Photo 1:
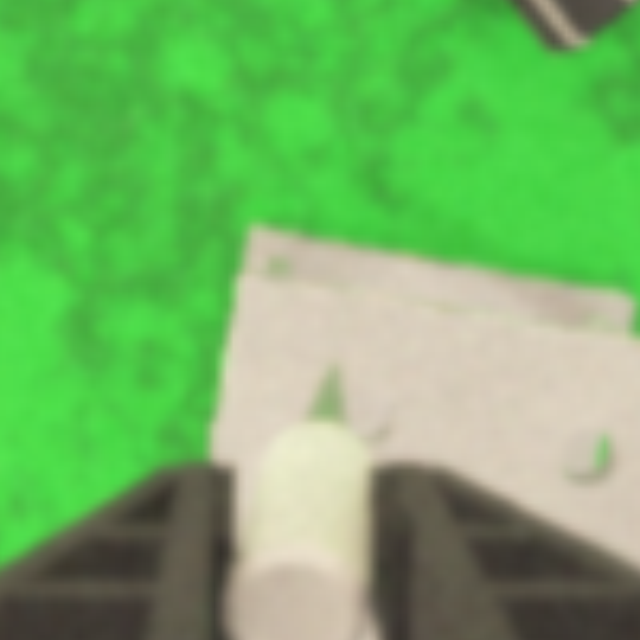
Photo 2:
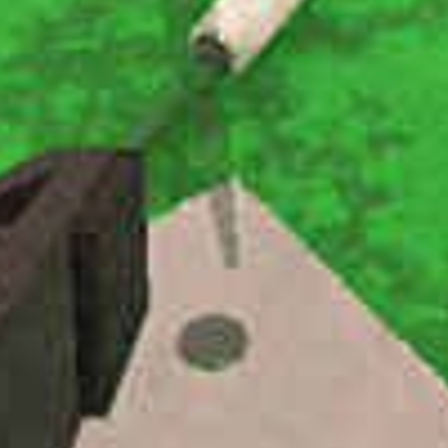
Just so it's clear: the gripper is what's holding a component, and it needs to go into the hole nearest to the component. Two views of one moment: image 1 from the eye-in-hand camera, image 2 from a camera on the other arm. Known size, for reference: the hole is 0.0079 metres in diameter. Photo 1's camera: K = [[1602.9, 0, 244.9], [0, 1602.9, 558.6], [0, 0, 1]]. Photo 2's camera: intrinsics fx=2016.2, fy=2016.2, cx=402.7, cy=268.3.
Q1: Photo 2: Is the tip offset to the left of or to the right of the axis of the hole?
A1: right
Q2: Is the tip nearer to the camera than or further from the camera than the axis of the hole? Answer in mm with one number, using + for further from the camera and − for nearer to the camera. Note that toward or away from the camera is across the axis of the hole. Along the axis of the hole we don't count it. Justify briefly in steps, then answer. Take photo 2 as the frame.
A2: Photo 2: tip at (231, 264), hole at (212, 342)
Photo 1: tip at (334, 368), hole at (365, 418)
Let g be the gap along the axis, d the offset away from photo 2's camera, and s the offset to the right in photo 2
s ≈ 2.9 mm
In photo 2 it looks 7.8 mm out along the axis: 0.66 g + 0.75 d - 0.01 s = 7.8
In photo 1 it looks -7.1 mm out along the axis: 0.22 g - 0.77 d - 0.6 s = -7.1
Solving: g = 3.0 mm, d = 7.8 mm
Answer: +7.8
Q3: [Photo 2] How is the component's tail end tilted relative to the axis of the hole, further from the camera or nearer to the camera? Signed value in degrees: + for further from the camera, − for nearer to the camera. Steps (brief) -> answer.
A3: If it were straight, the component would be seen about 44° from end-on
It's seen about 46° from end-on
Its tail end leans 46 - 44 = 2° further from the camera, so its tip points nearer to the camera
Answer: +2
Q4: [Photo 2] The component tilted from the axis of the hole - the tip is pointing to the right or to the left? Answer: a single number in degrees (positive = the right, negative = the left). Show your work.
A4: Tip at (231, 264)
30 mm back along its center line: (194, 40)
If it were straight, that would be at (207, 48)
The difference has a component of 11.7 px to the left
At about 10.57 px/mm, that's 11.7 / 10.57 = 1.1 mm
Its tail end leans asin(1.1 / 30) = 2° that way, so its tip points to the right
Answer: +2
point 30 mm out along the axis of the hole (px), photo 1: (378, 474)
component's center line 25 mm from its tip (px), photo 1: (328, 408)
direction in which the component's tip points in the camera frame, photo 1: [0.08, -0.30, 0.95]
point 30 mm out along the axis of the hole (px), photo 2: (185, 130)
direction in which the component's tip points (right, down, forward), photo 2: [0.06, 0.71, 0.70]
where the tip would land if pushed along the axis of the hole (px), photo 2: (233, 284)
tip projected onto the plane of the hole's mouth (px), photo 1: (333, 364)
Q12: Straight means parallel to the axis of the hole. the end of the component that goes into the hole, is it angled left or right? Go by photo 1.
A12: right
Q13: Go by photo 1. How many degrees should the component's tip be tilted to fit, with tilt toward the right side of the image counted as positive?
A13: -3°
